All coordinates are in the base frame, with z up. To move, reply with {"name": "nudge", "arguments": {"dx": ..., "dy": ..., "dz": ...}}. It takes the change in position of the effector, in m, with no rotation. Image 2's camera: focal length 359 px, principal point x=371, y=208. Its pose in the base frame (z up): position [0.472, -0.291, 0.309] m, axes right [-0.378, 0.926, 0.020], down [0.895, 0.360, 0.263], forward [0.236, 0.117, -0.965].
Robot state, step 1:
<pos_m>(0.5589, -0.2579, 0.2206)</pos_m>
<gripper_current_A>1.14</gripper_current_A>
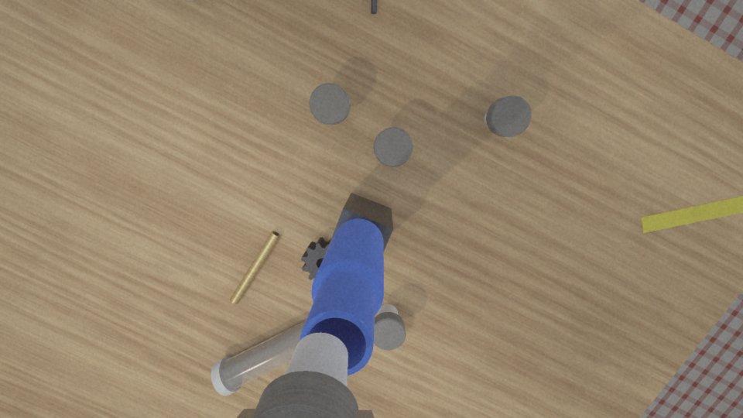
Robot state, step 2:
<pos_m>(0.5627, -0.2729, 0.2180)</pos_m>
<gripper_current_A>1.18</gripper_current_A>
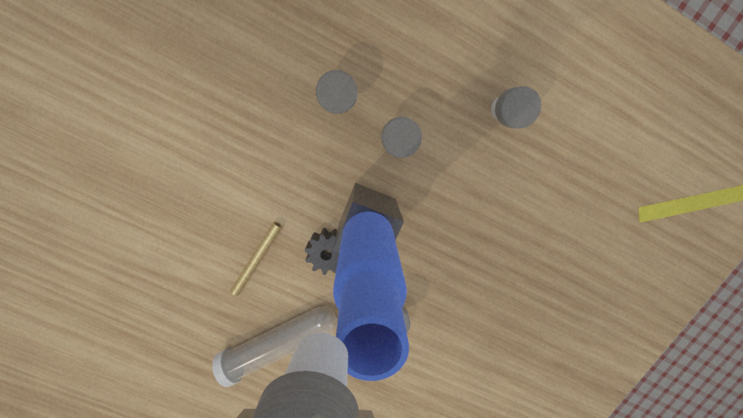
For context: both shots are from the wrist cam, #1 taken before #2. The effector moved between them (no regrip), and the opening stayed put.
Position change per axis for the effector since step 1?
(0.0038, -0.0150, -0.0026)
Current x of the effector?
0.5627 m
